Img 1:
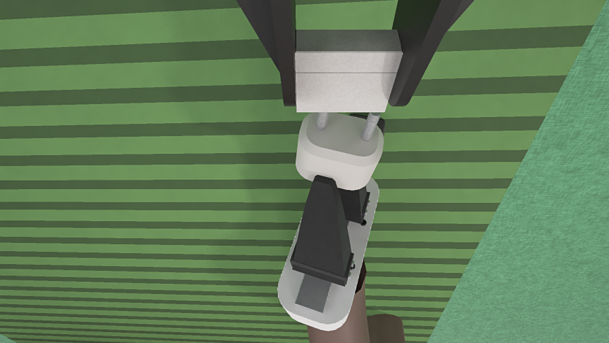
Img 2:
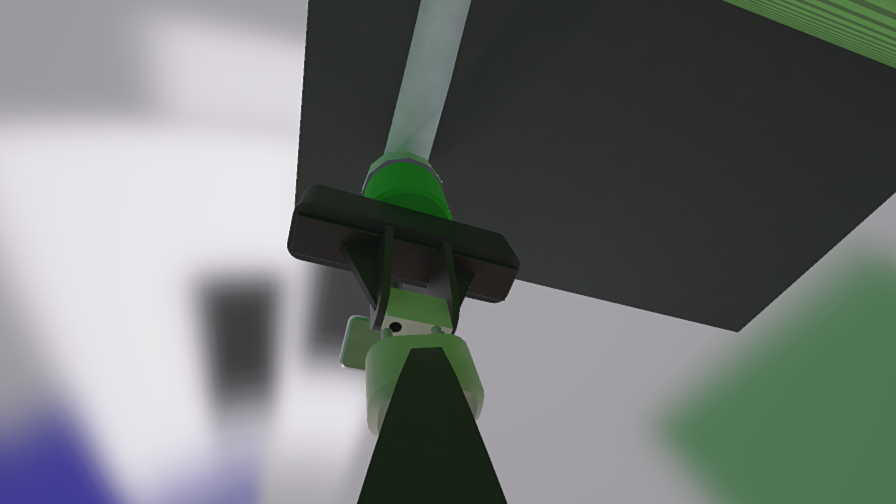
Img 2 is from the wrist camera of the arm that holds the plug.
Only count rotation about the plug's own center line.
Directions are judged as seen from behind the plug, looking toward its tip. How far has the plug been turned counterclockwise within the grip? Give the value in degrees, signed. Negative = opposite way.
-6
